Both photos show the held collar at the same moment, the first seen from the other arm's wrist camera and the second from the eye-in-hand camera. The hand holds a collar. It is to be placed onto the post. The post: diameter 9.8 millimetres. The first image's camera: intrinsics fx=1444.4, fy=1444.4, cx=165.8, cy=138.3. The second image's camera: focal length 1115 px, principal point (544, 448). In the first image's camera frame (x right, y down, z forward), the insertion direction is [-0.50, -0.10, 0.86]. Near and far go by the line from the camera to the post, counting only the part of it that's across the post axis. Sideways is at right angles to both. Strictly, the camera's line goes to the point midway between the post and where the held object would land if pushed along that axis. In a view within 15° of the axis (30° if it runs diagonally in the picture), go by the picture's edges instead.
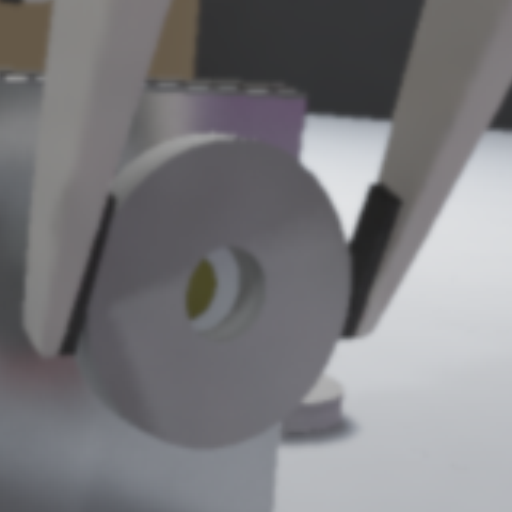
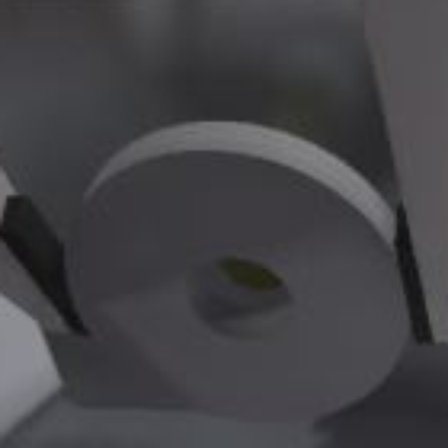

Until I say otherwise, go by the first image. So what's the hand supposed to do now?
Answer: It's lined up and straight, so guide it straight on.

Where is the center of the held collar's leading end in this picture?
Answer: (200, 285)

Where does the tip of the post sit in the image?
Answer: (187, 287)

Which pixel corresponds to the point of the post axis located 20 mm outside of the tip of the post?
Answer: (267, 316)

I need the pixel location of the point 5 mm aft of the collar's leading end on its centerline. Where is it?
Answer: (220, 292)

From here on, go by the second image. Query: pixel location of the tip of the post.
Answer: (255, 260)

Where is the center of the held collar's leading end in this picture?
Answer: (250, 269)

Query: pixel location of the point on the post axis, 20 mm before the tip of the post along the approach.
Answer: (220, 360)

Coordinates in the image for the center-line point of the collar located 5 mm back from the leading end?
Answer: (243, 293)

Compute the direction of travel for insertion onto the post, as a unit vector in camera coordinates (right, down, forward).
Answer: [0.02, -0.71, 0.71]

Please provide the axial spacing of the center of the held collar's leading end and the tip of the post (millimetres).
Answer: 3.1

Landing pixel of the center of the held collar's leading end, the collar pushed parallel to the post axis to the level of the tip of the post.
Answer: (255, 255)

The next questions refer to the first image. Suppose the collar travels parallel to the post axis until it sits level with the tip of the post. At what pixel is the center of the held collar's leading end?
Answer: (188, 281)
